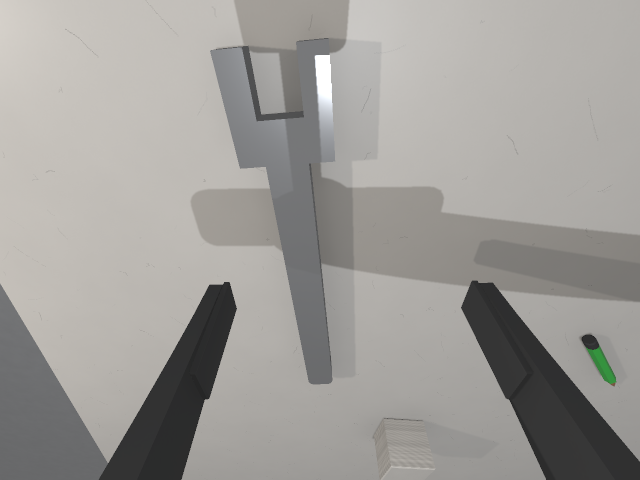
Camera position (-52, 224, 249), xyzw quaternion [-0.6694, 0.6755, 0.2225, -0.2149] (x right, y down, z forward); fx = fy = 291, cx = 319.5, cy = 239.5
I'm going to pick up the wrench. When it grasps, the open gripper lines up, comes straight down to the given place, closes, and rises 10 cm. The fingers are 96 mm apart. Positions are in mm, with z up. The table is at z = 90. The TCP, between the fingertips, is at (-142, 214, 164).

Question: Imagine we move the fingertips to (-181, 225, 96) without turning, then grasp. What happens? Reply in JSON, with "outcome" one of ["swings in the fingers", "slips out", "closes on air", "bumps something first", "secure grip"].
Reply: {"outcome": "secure grip"}

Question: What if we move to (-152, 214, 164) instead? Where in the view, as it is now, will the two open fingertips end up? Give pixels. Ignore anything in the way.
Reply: (237, 310) and (459, 309)

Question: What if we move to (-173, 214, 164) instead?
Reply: (245, 340) and (446, 340)
